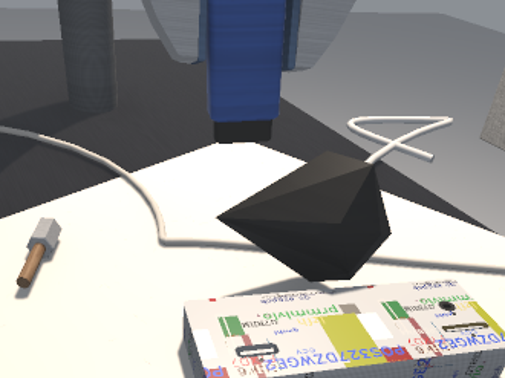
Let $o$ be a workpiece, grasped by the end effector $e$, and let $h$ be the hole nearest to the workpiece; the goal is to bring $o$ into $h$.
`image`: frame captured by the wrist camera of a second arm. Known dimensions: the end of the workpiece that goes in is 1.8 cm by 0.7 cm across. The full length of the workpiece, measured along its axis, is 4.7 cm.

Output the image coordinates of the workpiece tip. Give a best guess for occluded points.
(242, 138)
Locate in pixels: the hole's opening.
(257, 350)
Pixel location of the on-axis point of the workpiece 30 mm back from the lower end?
(244, 30)
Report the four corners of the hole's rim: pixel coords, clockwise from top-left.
(233, 347), (275, 342), (280, 353), (238, 358)
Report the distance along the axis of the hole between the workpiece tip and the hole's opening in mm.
85 mm
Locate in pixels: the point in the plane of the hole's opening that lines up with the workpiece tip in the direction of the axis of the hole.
(226, 345)
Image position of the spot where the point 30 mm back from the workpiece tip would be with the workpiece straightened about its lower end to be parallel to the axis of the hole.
(251, 29)
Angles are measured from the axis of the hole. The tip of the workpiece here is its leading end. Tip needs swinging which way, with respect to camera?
Toward the camera.
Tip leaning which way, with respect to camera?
Away from the camera.
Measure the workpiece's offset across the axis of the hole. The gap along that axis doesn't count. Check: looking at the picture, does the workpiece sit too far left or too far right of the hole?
Too far left
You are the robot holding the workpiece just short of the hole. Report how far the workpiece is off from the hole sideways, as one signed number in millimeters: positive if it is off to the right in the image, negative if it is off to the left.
-13 mm
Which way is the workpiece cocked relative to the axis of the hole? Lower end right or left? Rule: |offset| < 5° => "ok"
ok
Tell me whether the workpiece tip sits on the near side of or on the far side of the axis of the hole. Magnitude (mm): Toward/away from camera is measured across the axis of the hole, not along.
far side, 1 mm
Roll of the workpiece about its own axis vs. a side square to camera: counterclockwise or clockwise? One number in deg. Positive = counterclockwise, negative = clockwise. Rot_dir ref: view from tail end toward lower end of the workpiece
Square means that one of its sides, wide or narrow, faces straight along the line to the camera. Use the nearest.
12
